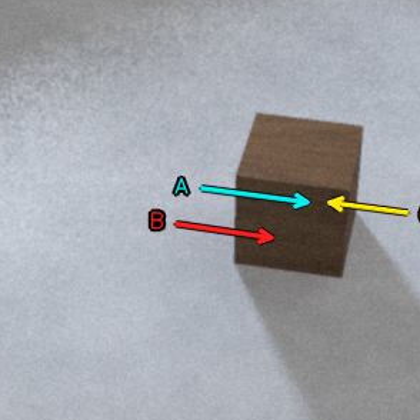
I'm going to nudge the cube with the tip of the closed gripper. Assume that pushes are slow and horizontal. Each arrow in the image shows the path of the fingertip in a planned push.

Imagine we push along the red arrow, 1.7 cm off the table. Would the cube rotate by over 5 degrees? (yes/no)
yes
